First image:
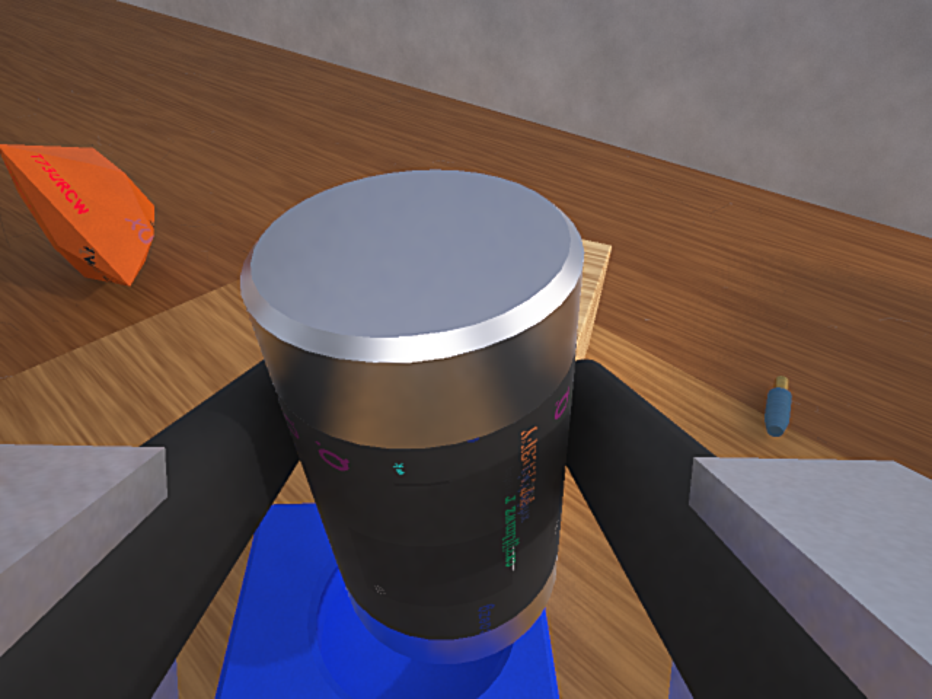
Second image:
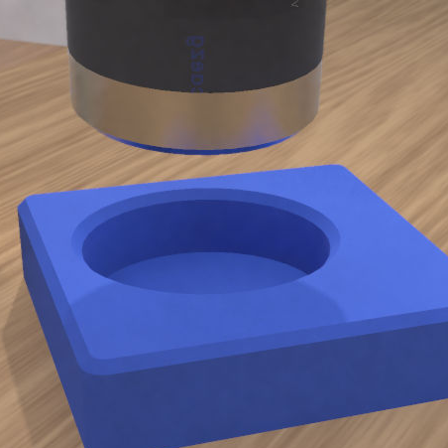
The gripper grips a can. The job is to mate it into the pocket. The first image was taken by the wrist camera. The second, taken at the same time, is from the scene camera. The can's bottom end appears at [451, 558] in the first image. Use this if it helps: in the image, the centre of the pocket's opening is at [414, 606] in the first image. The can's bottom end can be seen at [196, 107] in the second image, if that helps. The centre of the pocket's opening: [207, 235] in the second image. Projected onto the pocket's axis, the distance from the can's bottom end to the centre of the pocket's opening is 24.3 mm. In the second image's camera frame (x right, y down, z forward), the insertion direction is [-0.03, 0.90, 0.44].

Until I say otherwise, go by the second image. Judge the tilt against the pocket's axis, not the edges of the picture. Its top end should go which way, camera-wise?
Away from the camera.
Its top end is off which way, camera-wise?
Toward the camera.
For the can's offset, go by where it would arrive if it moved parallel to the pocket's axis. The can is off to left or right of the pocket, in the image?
Left
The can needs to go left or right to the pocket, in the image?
Right
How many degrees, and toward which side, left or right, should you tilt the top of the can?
1.5 degrees, left
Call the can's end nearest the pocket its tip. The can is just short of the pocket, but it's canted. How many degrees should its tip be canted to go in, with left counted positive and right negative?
-1.5°
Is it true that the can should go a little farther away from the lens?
No
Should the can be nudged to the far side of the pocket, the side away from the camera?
No
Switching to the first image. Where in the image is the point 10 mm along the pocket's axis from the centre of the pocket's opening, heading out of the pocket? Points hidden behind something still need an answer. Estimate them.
[413, 587]
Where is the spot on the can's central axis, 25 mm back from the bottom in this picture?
[443, 494]
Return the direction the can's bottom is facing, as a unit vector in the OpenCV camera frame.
[0.05, 0.76, 0.64]
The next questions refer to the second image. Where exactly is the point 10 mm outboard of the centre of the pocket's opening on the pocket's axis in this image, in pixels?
[206, 189]
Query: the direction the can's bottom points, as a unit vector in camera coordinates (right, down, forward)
[-0.07, 0.85, 0.52]
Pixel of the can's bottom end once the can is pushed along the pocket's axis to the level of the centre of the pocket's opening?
[198, 219]
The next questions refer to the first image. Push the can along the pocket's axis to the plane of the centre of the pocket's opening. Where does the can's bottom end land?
[448, 607]
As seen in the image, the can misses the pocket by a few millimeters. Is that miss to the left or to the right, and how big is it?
To the right, 9 mm
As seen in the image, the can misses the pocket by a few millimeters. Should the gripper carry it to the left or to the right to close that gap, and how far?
To the left, 9 mm
